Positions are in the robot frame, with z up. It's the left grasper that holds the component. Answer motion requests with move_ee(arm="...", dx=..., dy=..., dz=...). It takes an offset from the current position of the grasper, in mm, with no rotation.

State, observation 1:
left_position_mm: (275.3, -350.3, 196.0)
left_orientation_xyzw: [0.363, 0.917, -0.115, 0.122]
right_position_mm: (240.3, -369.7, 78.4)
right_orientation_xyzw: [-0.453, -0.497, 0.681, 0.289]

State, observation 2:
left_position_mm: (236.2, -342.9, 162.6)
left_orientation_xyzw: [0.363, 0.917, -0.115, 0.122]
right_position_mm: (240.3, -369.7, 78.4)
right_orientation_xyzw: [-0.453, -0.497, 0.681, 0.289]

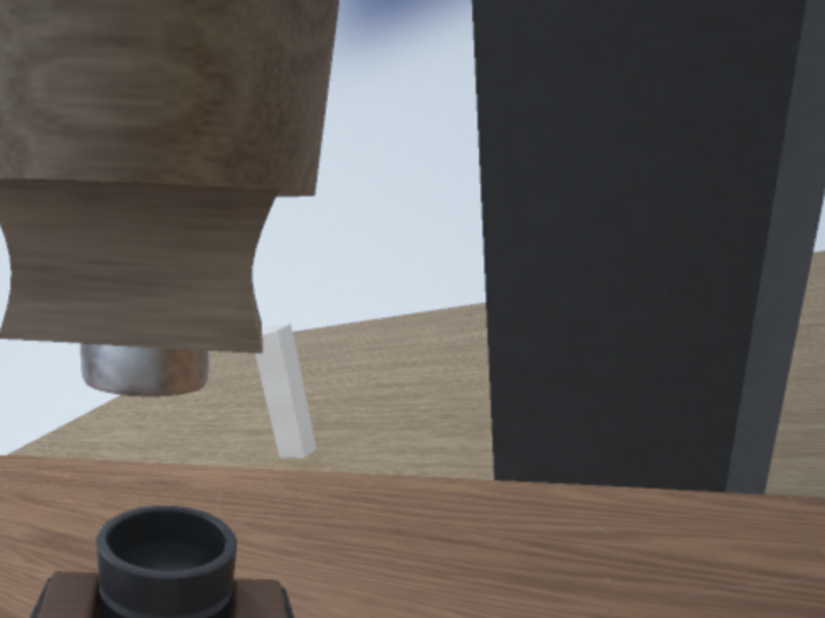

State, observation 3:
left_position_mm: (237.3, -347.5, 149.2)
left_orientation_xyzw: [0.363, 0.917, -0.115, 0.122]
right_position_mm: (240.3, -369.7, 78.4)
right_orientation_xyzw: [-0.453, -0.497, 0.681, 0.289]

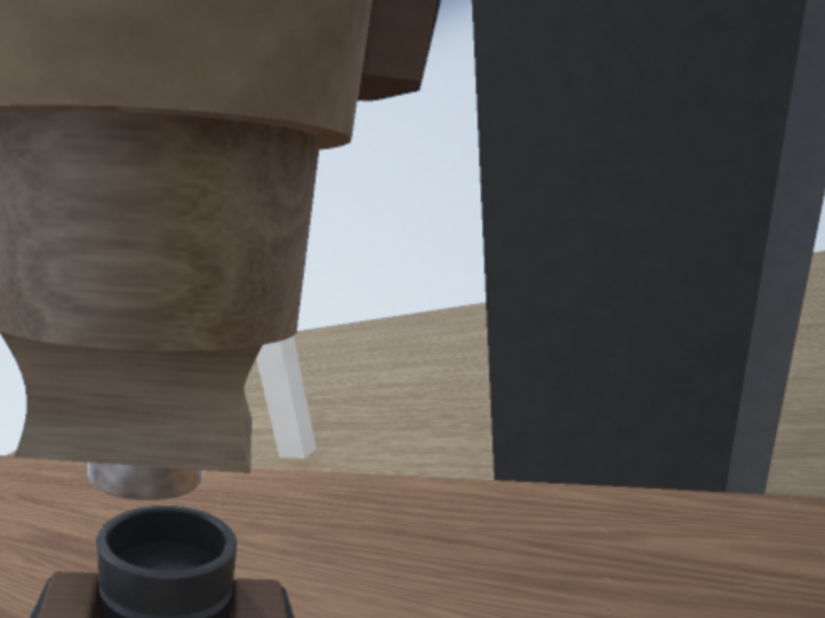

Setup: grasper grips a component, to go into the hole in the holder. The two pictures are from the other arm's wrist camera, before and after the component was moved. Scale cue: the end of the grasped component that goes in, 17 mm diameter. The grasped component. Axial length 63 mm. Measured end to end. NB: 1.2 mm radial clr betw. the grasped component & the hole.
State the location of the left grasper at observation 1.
(275.3, -350.3, 196.0)
